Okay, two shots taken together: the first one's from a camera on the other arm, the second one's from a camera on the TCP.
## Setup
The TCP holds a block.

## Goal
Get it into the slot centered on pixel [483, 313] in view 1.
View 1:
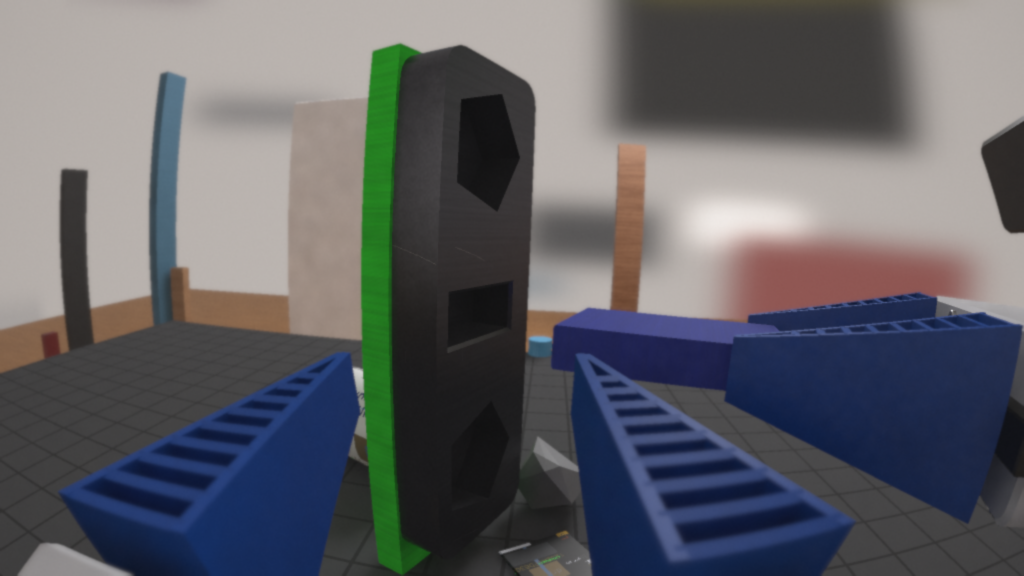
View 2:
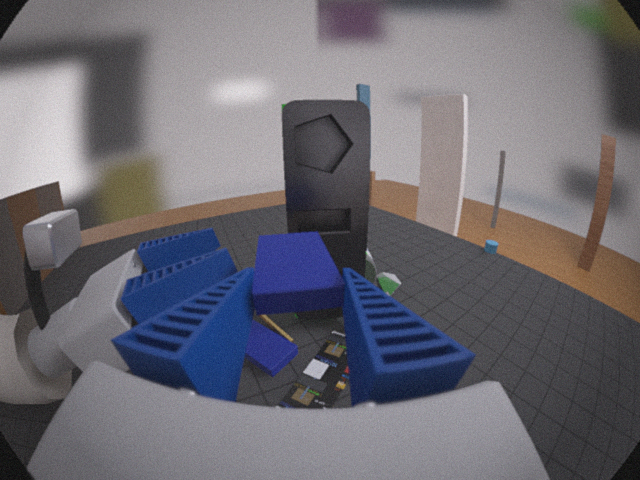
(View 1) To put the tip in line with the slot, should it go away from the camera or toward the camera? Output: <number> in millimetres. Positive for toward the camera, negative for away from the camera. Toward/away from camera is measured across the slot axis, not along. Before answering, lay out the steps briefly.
View 1: tip at (570, 334), slot at (483, 313)
View 2: tip at (288, 241), slot at (323, 222)
Let g be the gap along the axis, d the offset away from view 1's camera, and s the offset downward in view 1
s ≈ 2.8 mm
In view 1 it looks 25.6 mm out along the axis: 0.86 g + 0.51 d = 25.6
In view 2 it looks -24.1 mm across the axis (right is positive): 0.88 d - 0.48 s = -24.1
Solving: g = 45.1 mm, d = -25.9 mm
=> -25.9

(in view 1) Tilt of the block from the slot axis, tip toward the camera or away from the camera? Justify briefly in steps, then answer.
Tip at (570, 334)
30 mm back along its center line: (673, 346)
If it were straight, that would be at (672, 349)
The difference has a component of 1.5 px away from the camera
At about 0.49 px/mm, that's 1.5 / 0.49 = 3.1 mm
Its back end leans asin(3.1 / 30) = 6° that way, so its tip points toward the camera
=> Toward

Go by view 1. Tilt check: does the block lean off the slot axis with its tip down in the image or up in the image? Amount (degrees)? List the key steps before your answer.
Tip at (570, 334)
30 mm back along its center line: (673, 346)
If it were straight, that would be at (672, 349)
The difference has a component of 2.8 px up in the image
At about 3.68 px/mm, that's 2.8 / 3.68 = 0.8 mm
Its back end leans asin(0.8 / 30) = 2° that way, so its tip points down in the image
=> 2 degrees down

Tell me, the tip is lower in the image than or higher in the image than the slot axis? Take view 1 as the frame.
Lower

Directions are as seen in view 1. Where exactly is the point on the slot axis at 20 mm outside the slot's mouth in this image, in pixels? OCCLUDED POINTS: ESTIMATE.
(530, 320)

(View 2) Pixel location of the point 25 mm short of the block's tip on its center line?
(292, 260)

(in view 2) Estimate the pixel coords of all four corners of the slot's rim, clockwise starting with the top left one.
(295, 212), (349, 209), (349, 231), (297, 234)

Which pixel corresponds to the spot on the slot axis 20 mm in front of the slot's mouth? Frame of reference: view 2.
(325, 230)

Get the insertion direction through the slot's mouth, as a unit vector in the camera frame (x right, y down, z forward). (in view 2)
[-0.10, -0.36, 0.93]

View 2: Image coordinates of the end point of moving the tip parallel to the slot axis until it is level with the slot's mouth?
(290, 219)

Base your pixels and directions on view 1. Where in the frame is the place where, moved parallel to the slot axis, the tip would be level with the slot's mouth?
(442, 314)
